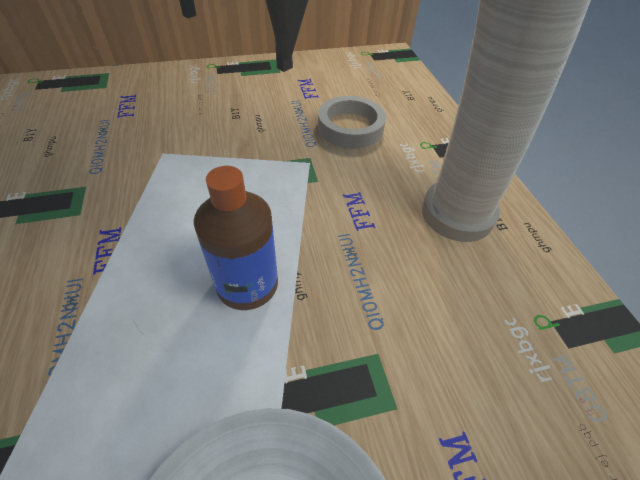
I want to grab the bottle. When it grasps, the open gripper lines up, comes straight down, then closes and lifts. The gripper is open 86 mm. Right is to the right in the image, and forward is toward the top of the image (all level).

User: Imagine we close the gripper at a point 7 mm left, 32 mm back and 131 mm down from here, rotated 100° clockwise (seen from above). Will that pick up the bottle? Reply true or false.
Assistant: false
